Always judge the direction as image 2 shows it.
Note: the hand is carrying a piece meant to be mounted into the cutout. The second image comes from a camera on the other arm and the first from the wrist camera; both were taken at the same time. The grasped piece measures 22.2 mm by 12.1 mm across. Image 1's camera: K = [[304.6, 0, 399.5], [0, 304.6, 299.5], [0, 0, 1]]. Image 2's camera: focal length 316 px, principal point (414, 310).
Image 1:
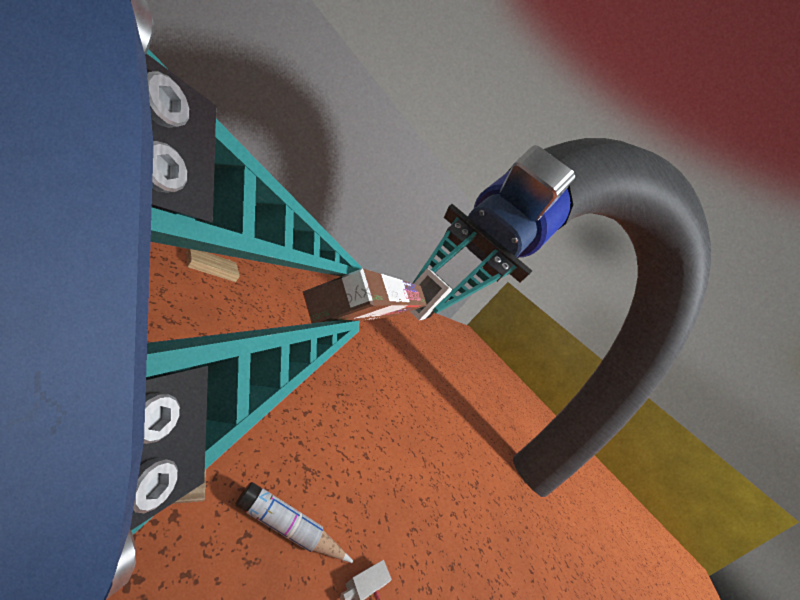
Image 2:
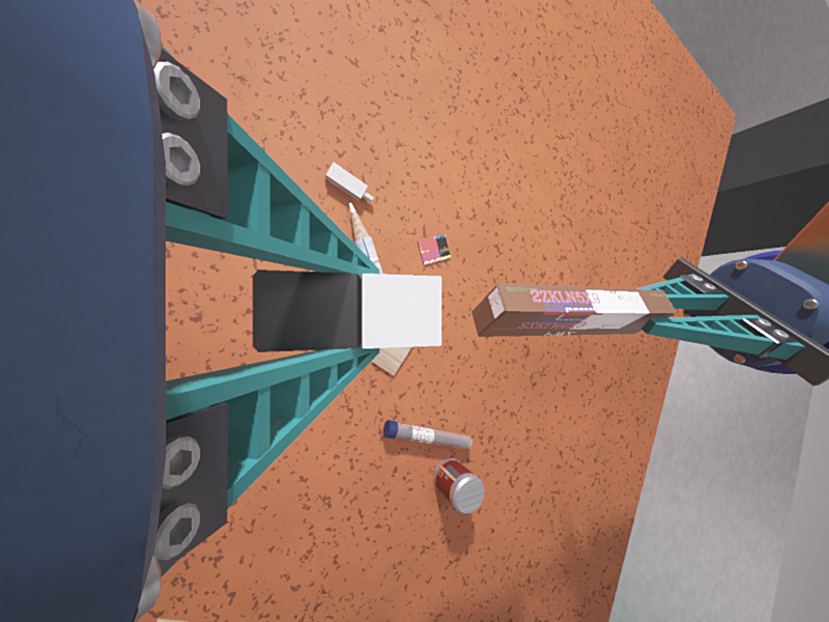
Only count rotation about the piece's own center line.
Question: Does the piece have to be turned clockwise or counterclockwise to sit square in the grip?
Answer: counterclockwise

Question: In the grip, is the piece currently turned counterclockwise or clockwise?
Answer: clockwise

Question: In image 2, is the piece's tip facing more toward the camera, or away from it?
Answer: toward
